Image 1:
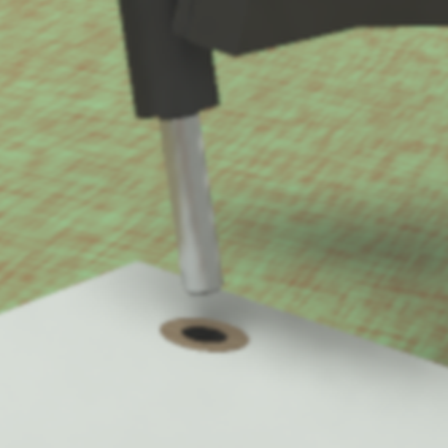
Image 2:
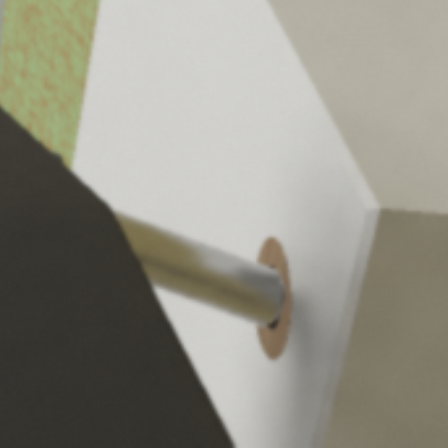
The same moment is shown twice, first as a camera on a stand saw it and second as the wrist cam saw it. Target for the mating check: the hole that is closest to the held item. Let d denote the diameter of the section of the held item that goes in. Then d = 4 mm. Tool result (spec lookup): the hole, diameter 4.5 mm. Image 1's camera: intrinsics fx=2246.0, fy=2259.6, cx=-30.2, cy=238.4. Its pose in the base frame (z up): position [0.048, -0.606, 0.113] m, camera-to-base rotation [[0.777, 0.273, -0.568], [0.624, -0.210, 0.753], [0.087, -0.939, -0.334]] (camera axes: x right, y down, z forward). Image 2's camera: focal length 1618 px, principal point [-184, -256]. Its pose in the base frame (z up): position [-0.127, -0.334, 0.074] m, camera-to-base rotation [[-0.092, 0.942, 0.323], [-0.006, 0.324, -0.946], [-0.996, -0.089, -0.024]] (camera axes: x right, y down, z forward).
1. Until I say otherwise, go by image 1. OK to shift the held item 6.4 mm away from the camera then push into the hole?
No. That move goes the wrong way. Swing the held item's tail end 15.5° right and 8.0° toward the camera, pivoting on its tip. Move the held item 6.4 mm toward the camera. Then slide it straight in.
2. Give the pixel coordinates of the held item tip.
[204, 292]
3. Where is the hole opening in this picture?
[204, 335]
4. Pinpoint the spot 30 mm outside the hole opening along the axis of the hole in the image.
[244, 27]
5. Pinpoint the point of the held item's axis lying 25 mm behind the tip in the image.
[167, 38]
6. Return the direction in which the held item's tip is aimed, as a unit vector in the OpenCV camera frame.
[0.16, 0.97, 0.16]
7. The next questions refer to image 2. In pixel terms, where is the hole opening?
[272, 297]
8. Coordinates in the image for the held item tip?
[274, 300]
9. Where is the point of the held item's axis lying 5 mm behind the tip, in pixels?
[209, 276]
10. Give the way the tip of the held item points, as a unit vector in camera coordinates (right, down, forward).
[0.92, 0.37, 0.10]
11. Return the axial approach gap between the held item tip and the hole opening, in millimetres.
1.9 mm
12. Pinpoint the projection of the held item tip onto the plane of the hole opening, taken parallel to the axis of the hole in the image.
[301, 302]
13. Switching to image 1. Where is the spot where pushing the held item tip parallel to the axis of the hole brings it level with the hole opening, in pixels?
[202, 310]
